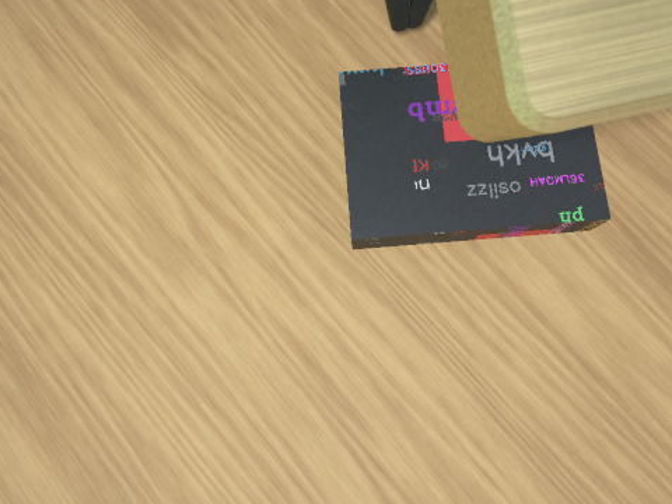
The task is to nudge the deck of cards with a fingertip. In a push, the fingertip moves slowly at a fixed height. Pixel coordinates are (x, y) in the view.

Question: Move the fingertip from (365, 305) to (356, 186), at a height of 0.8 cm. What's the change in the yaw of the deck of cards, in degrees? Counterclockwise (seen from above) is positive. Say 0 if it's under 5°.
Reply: -21
